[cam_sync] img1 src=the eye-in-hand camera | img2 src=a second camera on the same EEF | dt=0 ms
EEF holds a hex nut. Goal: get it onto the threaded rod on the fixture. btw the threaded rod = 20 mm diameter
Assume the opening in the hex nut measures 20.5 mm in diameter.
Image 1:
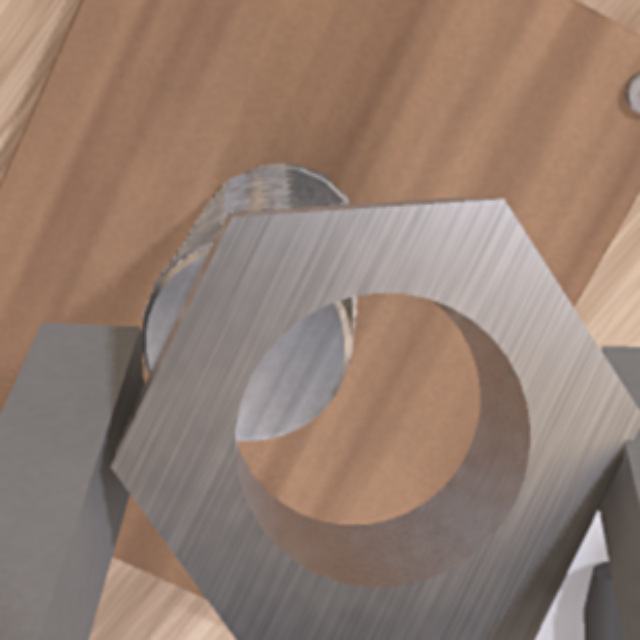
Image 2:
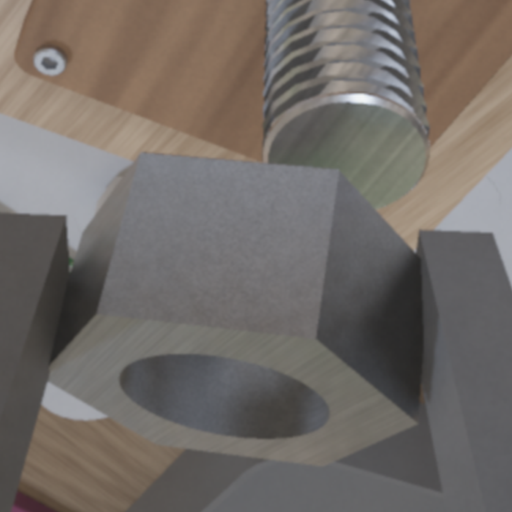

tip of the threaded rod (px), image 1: (245, 344)
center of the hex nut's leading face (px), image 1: (357, 401)
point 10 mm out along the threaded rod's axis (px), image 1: (233, 381)
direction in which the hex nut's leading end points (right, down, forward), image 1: [-0.15, -0.08, 0.99]
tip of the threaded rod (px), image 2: (346, 161)
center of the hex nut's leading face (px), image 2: (252, 247)
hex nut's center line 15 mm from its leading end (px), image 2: (227, 380)
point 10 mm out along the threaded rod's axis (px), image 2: (350, 226)
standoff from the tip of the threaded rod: 13.5 mm
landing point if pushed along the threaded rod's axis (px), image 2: (255, 157)
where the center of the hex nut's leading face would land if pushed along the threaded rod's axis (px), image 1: (360, 350)

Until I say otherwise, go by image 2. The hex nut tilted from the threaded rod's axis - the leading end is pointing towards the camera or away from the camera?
towards

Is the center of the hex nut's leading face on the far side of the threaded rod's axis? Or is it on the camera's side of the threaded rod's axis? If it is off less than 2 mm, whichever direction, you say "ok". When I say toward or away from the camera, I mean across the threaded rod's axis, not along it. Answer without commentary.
ok

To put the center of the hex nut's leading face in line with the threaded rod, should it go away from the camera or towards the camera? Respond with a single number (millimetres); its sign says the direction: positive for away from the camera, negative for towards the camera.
0.9

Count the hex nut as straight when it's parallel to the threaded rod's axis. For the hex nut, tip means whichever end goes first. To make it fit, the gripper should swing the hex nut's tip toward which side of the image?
Left

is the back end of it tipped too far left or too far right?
left

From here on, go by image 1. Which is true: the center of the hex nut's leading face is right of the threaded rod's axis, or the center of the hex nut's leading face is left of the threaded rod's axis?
right

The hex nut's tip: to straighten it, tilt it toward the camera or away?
Toward, by 12°.

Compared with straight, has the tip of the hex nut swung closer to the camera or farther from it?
farther
